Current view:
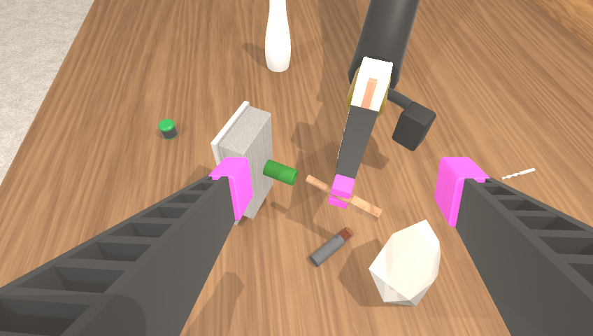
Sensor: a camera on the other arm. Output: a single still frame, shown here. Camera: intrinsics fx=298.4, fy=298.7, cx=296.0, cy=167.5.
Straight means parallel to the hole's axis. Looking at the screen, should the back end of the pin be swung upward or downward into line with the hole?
upward
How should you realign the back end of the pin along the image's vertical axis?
Tilt it up
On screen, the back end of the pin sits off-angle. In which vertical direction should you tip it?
Up
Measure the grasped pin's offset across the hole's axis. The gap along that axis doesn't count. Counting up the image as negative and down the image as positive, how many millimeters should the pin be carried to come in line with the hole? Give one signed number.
+4.3 mm
